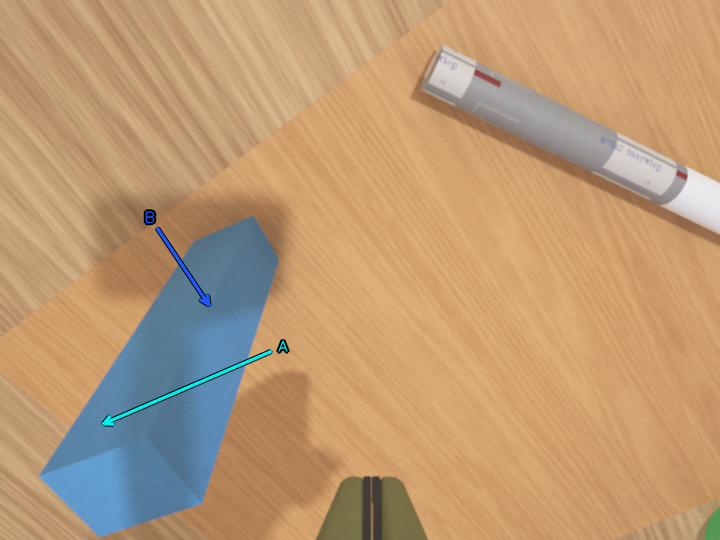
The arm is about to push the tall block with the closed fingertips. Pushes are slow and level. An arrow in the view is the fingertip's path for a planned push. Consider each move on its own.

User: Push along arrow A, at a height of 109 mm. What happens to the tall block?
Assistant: It starts to tip over.

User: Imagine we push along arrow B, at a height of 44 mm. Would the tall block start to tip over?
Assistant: Yes
